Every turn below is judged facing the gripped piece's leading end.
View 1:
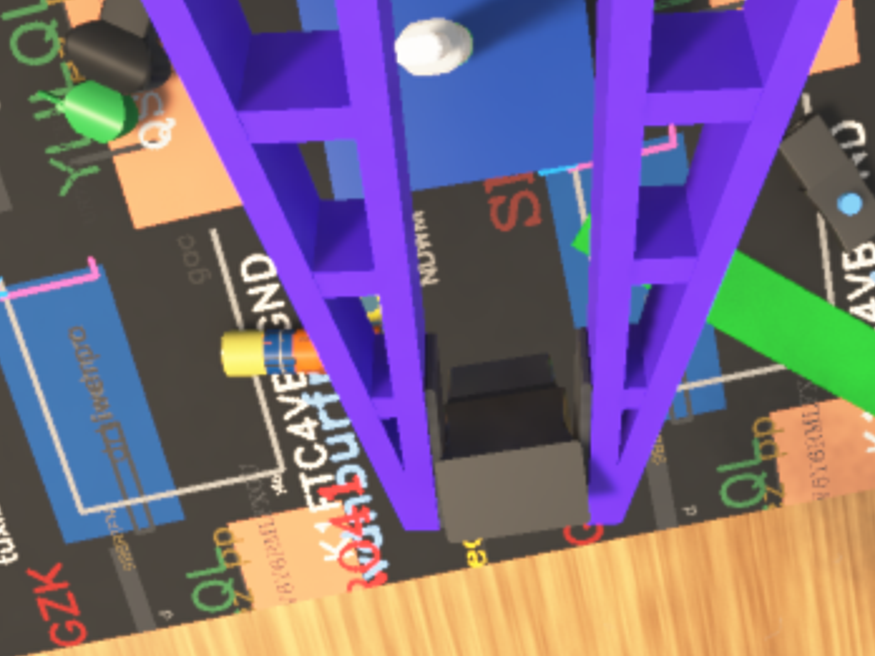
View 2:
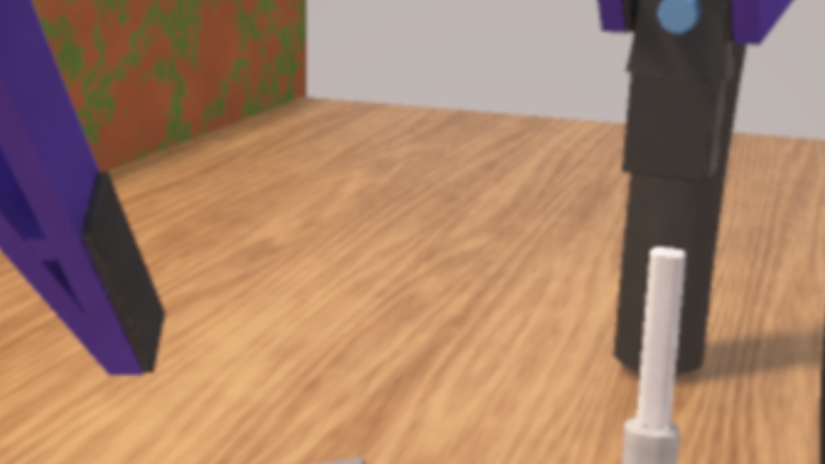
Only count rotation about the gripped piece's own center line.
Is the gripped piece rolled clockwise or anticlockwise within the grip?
Clockwise
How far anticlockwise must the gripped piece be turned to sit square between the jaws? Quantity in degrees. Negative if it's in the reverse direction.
6.4
